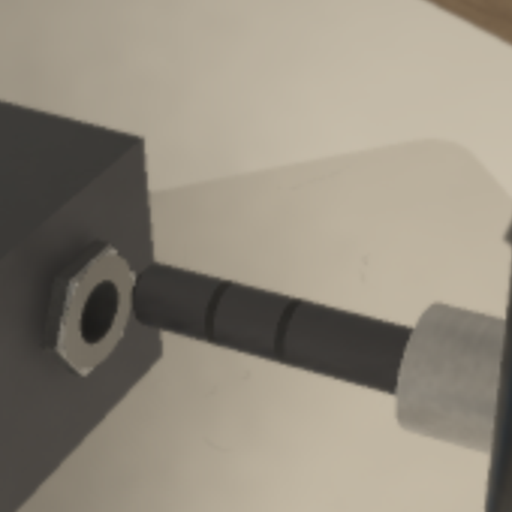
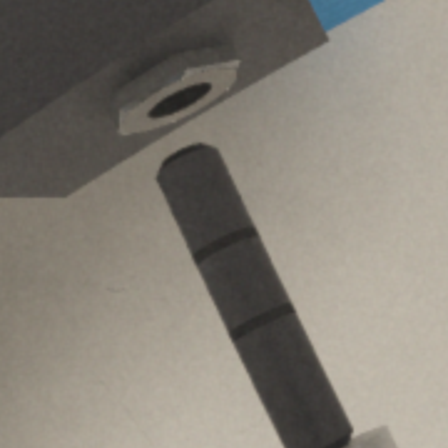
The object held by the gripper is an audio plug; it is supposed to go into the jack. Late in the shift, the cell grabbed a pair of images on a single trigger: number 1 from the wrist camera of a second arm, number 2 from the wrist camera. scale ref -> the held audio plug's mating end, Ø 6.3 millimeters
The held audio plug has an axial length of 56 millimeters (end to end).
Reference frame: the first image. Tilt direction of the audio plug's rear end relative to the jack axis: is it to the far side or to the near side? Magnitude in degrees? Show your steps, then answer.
If it were straight, the audio plug would be seen about 62° from end-on
It's seen about 60° from end-on
Its rear end leans 62 - 60 = 2° to the near side, so its tip points to the far side
Answer: Near side, 2°
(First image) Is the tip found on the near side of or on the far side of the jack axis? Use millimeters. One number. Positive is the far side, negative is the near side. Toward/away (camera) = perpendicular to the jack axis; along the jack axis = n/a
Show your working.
The first image: tip at [143, 291], jack at [99, 312]
The second image: tip at [183, 155], jack at [179, 100]
Let g be the gap along the axis, d the offset away from the first image's camera, and s the offset downward in the first image
s ≈ -3.4 mm
In the first image it looks 3.5 mm out along the axis: 0.87 g + 0.5 d + 0.01 s = 3.5
In the second image it looks -1.9 mm across the axis (right is positive): 0.9 d - 0.44 s = -1.9
Solving: g = 6.2 mm, d = -3.8 mm
Answer: -3.8
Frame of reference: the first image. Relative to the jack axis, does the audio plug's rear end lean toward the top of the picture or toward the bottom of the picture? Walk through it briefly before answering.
Tip at [143, 291]
30 mm back along its center line: [422, 366]
If it were straight, that would be at [421, 382]
The difference has a component of 14.9 px toward the top of the picture
At about 11.08 px/mm, that's 14.9 / 11.08 = 1.3 mm
Its rear end leans asin(1.3 / 30) = 2° that way, so its tip points toward the bottom of the picture
Answer: Up
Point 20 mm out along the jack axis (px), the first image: [268, 369]
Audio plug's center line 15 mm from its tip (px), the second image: [252, 302]
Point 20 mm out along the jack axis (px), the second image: [268, 284]
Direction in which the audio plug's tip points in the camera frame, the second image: [-0.44, -0.90, 0.00]
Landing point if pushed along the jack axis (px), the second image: [155, 97]
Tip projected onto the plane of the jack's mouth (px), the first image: [92, 274]
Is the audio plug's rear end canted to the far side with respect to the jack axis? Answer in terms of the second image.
No
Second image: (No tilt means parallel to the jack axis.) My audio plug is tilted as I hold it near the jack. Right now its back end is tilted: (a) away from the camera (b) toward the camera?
b
